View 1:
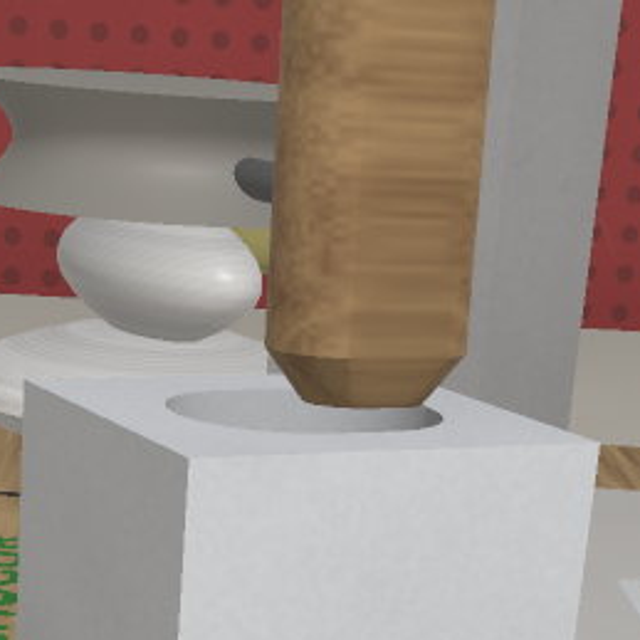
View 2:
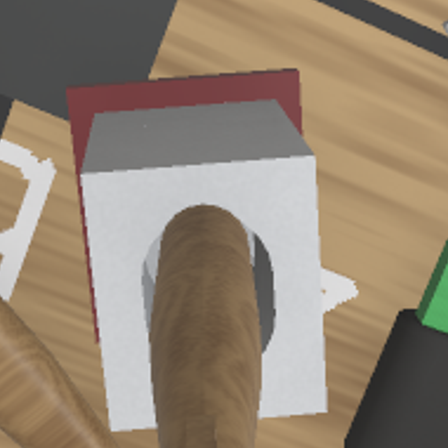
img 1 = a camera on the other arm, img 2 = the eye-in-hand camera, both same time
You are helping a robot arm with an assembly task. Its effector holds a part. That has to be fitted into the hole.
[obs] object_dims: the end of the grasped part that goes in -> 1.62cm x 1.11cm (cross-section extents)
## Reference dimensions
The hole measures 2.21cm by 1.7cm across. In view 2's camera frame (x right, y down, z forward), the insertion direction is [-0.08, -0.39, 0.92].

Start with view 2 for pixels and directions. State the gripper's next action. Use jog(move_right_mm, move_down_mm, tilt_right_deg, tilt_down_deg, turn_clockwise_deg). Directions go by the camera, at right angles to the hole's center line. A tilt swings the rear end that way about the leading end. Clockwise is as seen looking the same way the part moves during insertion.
jog(0.4, 5.1, 2, 0, -2)
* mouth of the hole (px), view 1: (305, 410)
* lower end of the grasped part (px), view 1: (362, 401)
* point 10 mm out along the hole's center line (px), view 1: (315, 276)
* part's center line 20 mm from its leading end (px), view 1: (380, 129)
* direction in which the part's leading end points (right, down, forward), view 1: [-0.05, 0.94, 0.35]
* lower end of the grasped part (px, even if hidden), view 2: (205, 261)
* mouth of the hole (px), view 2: (209, 298)
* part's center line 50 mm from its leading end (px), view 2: (206, 392)
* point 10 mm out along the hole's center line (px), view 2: (213, 320)
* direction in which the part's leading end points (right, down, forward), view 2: [-0.04, -0.39, 0.92]
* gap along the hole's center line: 1 mm
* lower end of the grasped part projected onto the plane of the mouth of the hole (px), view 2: (205, 260)
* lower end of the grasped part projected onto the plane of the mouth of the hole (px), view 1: (361, 408)
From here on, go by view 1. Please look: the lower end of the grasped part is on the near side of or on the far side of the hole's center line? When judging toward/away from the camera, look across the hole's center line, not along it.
far side
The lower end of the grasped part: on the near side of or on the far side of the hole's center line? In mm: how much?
far side, 3 mm
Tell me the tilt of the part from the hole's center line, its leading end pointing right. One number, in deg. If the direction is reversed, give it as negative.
1.2
